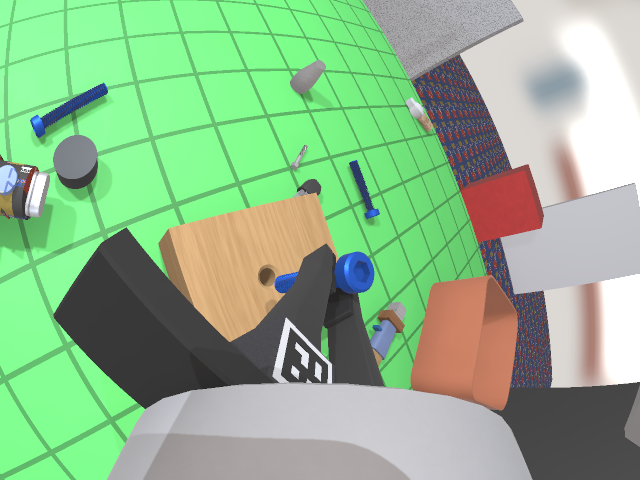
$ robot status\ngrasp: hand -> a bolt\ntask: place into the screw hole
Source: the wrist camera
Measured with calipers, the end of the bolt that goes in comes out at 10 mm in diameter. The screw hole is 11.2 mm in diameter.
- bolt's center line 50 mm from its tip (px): [343, 274]
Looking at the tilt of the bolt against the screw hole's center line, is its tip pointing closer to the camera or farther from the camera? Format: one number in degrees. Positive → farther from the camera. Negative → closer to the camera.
1.6
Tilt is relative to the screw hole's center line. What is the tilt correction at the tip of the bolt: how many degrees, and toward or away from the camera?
1.6° toward the camera
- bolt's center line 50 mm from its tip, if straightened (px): [345, 275]
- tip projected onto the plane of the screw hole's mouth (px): [264, 286]
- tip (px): [281, 284]
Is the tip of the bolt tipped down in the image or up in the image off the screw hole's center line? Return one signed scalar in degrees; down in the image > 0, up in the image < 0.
0.5
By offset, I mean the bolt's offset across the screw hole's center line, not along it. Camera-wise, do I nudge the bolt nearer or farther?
farther
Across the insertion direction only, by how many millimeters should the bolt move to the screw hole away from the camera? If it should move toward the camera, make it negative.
+4 mm
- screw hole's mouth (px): [269, 277]
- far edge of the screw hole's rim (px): [277, 275]
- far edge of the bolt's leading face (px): [289, 283]
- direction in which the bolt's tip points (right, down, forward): [-0.59, 0.20, 0.78]
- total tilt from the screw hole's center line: 1.7 deg
